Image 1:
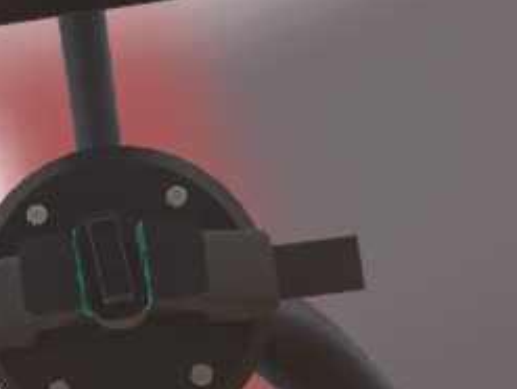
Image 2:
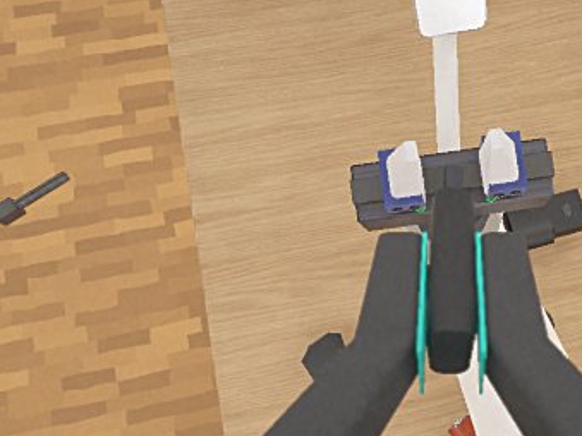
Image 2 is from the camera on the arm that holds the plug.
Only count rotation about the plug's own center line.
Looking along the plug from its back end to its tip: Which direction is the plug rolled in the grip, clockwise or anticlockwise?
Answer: clockwise
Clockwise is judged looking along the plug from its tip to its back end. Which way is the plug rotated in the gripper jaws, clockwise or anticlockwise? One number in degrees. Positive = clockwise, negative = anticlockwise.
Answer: -5
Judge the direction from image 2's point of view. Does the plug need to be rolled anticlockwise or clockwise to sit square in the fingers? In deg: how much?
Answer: anticlockwise, 5°
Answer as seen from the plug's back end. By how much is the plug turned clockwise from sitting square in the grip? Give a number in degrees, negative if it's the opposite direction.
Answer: +5
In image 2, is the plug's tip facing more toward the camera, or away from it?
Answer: away
